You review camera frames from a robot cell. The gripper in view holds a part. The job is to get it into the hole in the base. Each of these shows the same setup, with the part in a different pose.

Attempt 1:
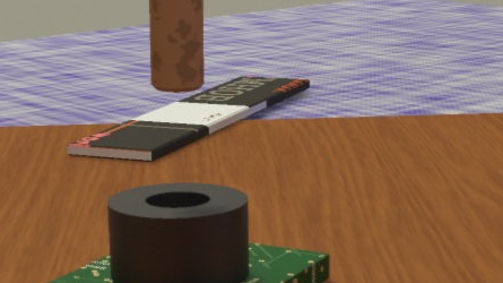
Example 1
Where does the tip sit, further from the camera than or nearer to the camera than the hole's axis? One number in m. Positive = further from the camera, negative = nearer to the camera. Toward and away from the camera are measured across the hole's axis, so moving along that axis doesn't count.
0.004
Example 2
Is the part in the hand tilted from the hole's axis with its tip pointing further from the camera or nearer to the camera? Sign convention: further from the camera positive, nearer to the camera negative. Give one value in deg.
2
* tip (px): (177,88)
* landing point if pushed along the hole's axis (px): (180,194)
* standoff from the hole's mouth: 0.020 m

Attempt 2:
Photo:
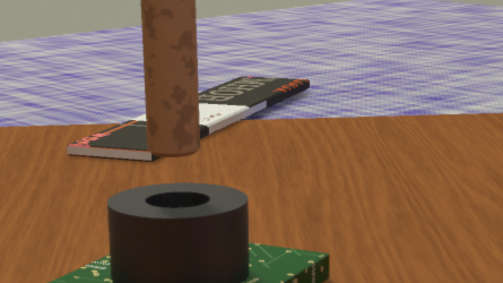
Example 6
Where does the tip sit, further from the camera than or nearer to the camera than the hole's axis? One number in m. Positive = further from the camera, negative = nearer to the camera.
0.000
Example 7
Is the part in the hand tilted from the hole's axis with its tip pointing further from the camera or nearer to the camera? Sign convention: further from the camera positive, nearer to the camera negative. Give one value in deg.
0
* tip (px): (174,152)
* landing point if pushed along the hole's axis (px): (175,199)
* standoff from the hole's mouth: 0.009 m
